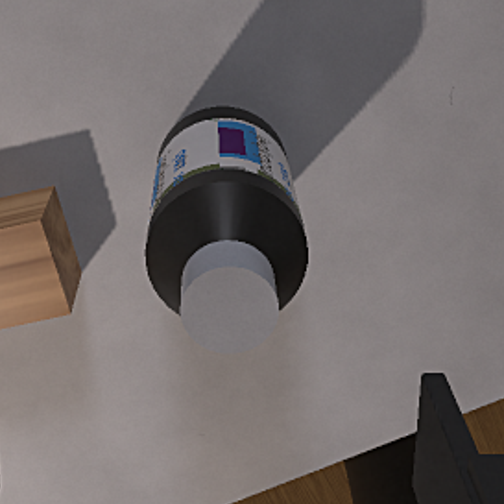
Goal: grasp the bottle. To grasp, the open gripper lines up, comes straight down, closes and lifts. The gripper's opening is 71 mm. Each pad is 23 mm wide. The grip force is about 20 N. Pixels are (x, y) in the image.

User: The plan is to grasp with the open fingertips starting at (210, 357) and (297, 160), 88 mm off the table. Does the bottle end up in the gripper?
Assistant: Yes.
